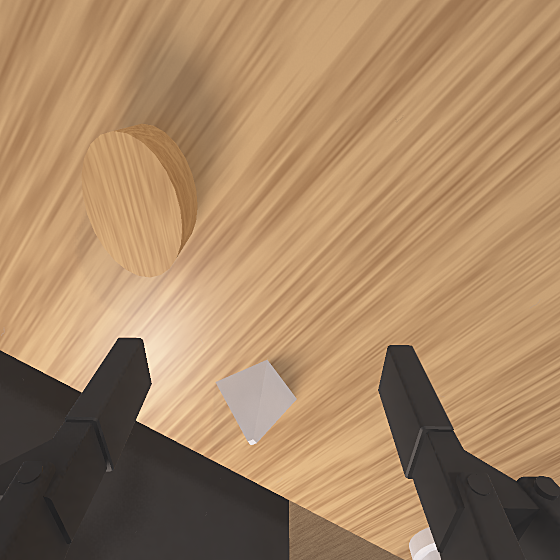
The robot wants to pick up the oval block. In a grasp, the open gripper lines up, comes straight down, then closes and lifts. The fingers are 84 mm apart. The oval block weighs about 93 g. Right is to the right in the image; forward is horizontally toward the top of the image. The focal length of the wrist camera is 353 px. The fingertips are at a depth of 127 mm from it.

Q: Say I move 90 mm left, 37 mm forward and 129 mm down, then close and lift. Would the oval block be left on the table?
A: No

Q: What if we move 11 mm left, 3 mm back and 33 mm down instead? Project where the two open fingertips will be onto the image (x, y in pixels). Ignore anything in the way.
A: (149, 315) and (337, 320)

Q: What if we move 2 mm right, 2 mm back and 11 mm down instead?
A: (165, 347) and (380, 353)

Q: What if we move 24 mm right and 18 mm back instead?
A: (218, 398) and (437, 404)

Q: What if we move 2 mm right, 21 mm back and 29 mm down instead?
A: (182, 354) and (365, 359)
